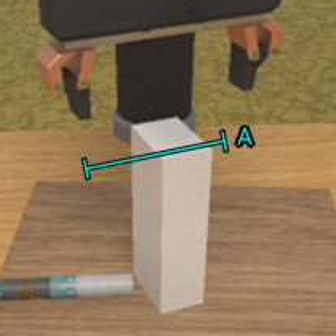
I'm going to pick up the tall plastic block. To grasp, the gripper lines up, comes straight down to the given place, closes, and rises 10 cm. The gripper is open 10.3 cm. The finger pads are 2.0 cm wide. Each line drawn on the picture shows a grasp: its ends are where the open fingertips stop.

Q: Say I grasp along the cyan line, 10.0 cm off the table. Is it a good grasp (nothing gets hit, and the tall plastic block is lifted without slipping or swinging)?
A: Yes.
